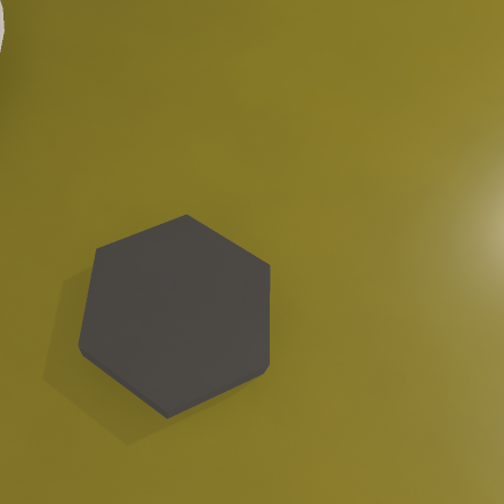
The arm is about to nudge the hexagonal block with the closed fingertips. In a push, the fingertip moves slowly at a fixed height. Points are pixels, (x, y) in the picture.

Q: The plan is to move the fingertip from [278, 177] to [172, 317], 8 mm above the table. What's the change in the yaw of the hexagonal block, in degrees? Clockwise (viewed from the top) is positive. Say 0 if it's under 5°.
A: 0
